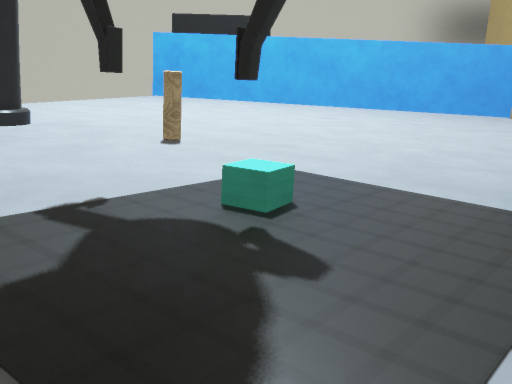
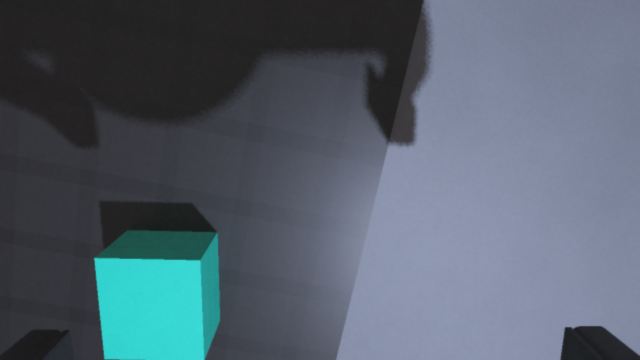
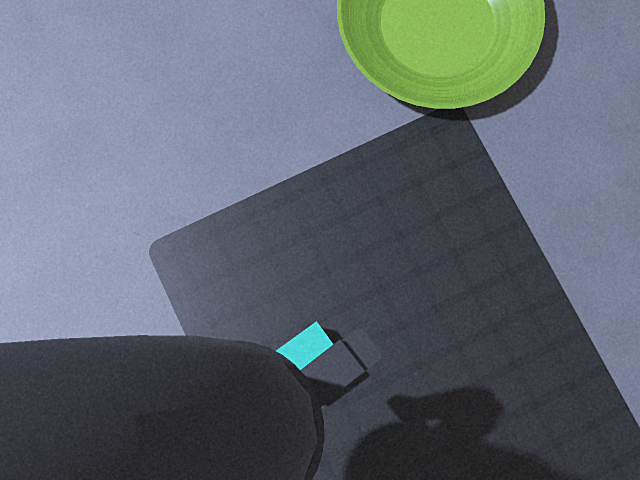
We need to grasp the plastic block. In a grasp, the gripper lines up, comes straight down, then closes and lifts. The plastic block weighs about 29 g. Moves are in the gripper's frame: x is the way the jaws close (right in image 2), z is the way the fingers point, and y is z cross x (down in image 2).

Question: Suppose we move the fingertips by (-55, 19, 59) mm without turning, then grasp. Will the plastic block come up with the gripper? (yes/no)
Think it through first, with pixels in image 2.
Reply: Open fingertips: (11, 301) and (301, 299)
Their height above the table: 20 mm
Way in: clear.
The fingers overlap it by 5 mm from their tips.
Width at the pads: 33 mm
Once gripped, the pads press on it head-on.
Weight: about 29 g
Center of mass: (164, 292), 1 mm horizontally from the middle of where it's gripped
The pads can hold that.
Answer: yes
